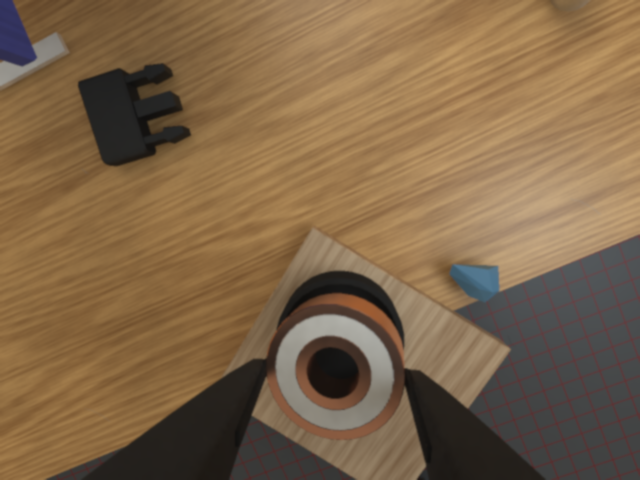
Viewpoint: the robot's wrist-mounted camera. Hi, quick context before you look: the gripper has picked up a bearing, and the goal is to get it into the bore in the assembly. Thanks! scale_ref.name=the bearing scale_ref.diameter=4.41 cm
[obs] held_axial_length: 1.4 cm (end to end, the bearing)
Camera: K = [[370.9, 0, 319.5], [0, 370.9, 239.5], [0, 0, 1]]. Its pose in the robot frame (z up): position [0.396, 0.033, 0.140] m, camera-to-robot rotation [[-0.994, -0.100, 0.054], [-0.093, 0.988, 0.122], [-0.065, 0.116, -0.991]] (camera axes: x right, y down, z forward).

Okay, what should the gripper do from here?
Swing the bearing's rear end 8 deg right, pivoting on its leading end. Then push it straight in.
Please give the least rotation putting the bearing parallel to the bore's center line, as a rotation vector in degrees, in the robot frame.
[-1, -8, 0]
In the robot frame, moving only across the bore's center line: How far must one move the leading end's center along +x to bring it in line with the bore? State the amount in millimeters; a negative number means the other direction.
0.2
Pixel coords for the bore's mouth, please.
(339, 341)
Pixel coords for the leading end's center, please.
(339, 355)
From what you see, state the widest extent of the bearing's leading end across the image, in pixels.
129 px
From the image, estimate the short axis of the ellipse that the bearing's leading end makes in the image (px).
118 px
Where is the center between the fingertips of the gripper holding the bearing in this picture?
(335, 368)
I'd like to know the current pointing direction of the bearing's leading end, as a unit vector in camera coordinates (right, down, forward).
[0.21, -0.09, 0.97]
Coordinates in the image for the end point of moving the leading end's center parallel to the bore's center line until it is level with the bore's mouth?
(339, 341)
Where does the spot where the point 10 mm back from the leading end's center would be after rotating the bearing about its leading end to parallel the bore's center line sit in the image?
(338, 369)
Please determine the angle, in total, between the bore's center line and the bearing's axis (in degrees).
8 deg
